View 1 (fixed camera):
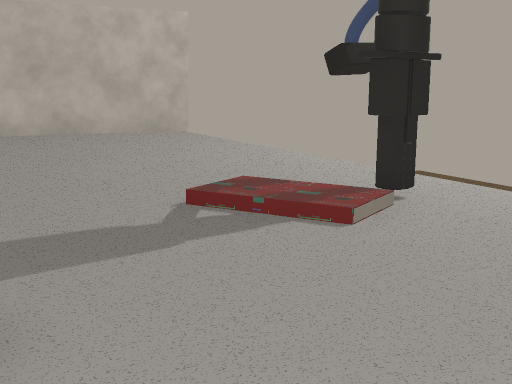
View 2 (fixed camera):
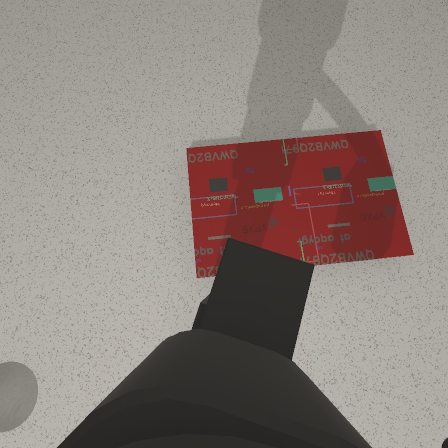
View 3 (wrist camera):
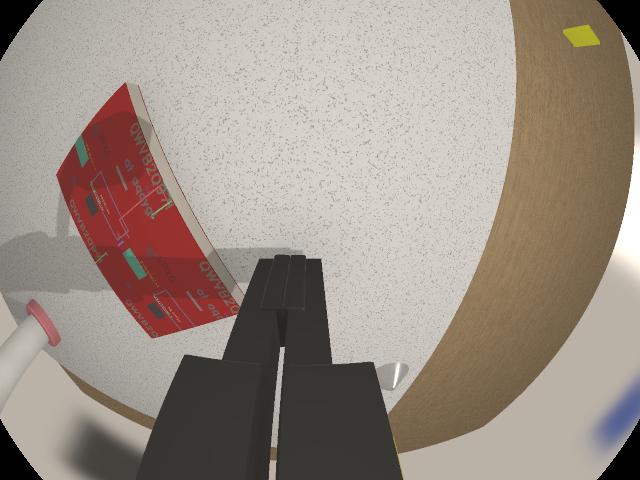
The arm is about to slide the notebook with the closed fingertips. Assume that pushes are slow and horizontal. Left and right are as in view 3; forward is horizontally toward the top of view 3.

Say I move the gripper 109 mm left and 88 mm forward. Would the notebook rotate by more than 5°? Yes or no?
Yes

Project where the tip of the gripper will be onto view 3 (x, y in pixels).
(108, 136)

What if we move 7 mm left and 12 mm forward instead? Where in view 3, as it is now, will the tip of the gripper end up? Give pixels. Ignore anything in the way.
(275, 253)

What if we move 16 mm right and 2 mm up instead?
(319, 274)

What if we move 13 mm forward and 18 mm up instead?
(286, 268)
